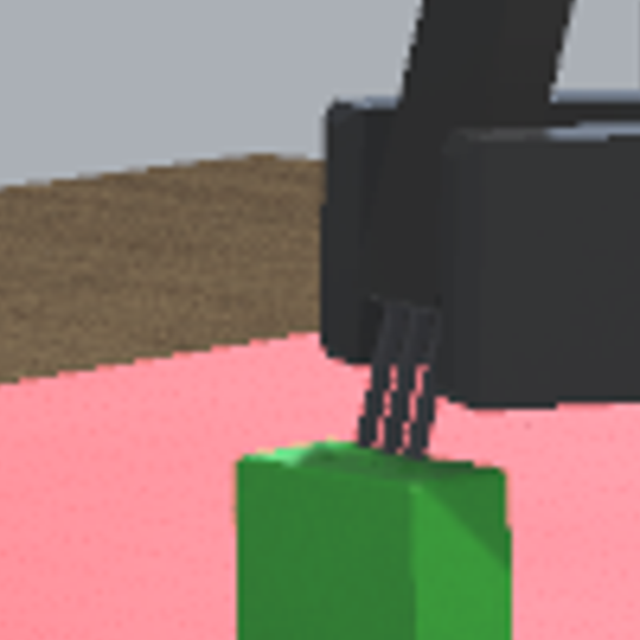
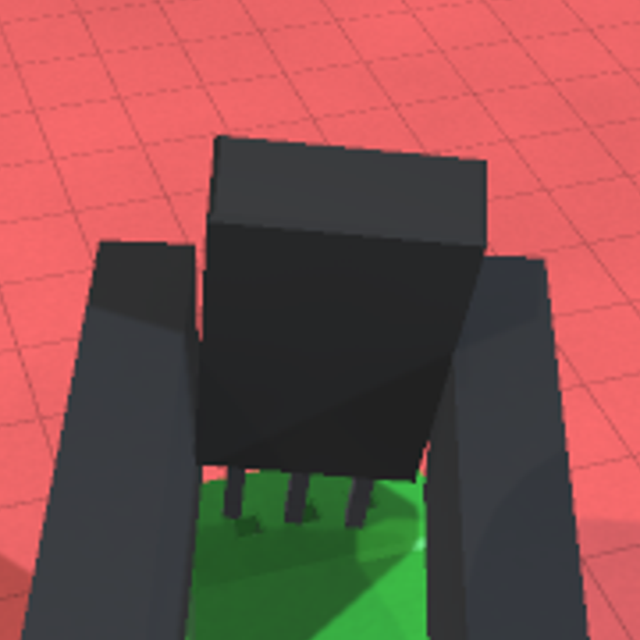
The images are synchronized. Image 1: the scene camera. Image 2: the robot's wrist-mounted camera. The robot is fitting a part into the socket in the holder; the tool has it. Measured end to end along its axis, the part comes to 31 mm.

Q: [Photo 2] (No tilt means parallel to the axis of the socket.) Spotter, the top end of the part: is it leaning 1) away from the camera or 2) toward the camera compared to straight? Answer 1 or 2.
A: 2
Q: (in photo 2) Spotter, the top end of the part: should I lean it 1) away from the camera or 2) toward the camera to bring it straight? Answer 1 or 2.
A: 1
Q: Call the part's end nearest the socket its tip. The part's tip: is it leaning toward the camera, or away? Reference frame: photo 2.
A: away
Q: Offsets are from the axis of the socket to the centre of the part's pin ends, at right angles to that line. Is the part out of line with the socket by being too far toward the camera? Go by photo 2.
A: Yes
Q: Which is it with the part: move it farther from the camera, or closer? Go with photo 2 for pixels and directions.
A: Move it farther from the camera, 1 mm.
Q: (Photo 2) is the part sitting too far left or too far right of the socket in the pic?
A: too far left
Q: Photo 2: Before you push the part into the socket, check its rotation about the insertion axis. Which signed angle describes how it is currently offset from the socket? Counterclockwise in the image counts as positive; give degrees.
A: -20°
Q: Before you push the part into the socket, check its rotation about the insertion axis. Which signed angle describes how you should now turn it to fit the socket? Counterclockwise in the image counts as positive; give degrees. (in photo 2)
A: +20°
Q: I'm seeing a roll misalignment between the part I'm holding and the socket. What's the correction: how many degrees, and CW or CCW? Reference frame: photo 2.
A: 20° CCW
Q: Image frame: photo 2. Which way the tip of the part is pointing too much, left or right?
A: It points too much to the left.
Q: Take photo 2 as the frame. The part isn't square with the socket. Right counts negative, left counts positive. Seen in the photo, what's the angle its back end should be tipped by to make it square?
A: 3°
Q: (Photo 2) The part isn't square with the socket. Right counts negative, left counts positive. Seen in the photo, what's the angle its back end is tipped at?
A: -3°
